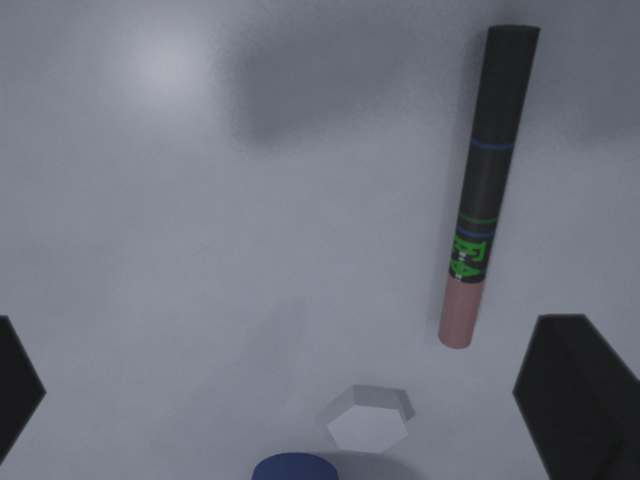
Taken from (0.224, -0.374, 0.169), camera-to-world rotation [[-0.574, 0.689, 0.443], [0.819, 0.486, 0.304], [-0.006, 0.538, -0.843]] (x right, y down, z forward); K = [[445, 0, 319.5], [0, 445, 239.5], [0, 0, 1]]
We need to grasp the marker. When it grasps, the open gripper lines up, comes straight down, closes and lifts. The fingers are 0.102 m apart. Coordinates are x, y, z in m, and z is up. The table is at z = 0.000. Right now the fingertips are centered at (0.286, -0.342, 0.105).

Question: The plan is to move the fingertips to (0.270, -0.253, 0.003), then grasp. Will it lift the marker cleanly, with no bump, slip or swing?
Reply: Yes

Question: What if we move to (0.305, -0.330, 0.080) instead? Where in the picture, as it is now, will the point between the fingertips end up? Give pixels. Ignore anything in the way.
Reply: (285, 344)

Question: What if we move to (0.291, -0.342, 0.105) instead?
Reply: (264, 368)

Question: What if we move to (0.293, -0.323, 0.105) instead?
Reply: (328, 406)
